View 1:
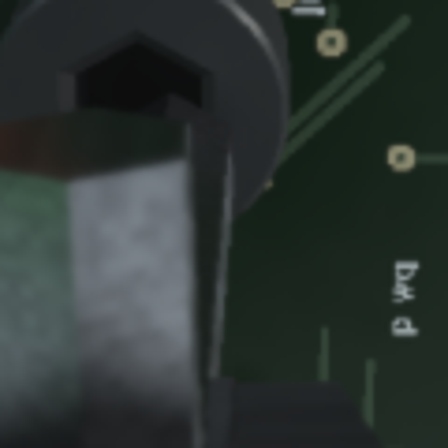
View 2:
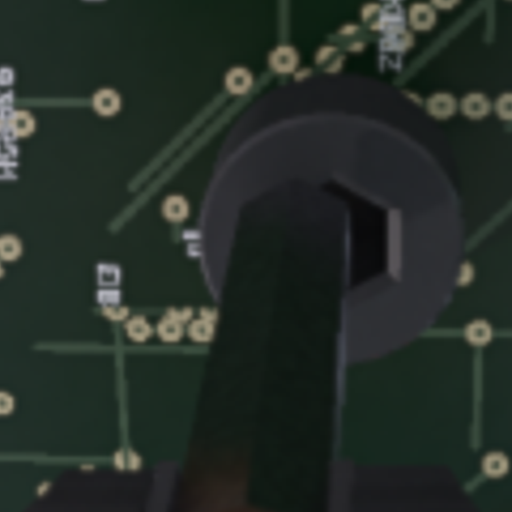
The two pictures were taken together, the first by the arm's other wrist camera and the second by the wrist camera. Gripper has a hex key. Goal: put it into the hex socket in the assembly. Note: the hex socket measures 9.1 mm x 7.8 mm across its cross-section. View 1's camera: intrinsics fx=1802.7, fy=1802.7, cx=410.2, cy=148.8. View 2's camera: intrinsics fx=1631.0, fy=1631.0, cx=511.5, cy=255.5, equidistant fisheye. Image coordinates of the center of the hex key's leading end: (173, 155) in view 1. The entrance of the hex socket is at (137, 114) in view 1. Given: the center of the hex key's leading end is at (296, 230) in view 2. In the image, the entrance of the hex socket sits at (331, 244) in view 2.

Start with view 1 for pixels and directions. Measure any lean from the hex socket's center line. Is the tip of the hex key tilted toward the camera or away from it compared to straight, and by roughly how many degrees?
Away from the camera, 2°
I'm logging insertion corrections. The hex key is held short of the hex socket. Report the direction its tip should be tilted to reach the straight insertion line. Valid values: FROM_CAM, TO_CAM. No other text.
TO_CAM
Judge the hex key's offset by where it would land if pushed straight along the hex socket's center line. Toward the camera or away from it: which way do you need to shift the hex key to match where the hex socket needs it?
Toward
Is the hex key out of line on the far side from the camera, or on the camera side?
On the far side from the camera, 1.4 mm.
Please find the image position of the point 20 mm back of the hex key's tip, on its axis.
(150, 281)
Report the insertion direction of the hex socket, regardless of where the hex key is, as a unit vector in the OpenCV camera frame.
[-0.07, -0.36, 0.93]
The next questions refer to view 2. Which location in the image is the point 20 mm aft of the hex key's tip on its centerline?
(277, 366)
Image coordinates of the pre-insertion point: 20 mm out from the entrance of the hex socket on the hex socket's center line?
(319, 365)
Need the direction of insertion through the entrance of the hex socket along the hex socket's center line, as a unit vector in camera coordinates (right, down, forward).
[-0.07, -0.36, 0.93]
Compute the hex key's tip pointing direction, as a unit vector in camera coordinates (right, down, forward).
[-0.07, -0.40, 0.91]
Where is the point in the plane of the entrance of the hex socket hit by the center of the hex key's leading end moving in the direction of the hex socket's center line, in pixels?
(298, 219)
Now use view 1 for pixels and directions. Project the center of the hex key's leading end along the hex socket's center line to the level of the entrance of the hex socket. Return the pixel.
(175, 142)
